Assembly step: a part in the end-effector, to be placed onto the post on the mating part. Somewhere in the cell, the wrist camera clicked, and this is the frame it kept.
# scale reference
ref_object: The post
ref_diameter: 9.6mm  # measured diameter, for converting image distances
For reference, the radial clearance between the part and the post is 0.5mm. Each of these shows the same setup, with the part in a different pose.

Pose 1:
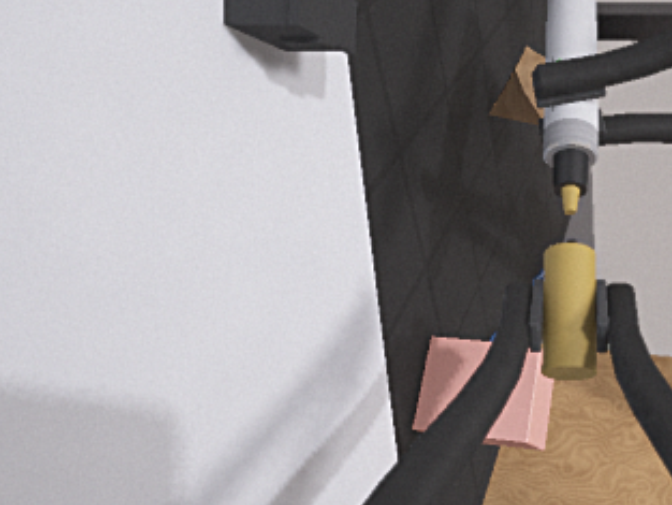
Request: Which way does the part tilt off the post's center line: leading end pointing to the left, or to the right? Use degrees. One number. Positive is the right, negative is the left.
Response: 0.0
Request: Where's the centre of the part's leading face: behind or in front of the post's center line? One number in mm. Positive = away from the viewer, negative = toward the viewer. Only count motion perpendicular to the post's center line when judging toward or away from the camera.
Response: 0.0
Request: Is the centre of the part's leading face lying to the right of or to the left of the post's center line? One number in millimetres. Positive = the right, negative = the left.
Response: 0.0
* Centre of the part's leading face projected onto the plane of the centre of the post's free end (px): [570, 212]

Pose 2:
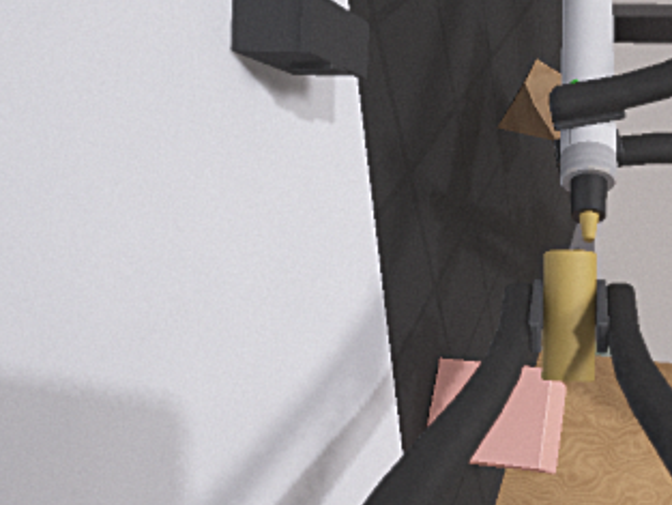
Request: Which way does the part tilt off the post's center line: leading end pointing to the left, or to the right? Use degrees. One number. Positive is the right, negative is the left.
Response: 1.1
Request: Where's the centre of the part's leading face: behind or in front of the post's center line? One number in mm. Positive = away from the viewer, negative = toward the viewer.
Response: -0.5
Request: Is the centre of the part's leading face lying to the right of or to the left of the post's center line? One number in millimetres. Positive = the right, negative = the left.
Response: -4.4
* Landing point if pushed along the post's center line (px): [570, 238]
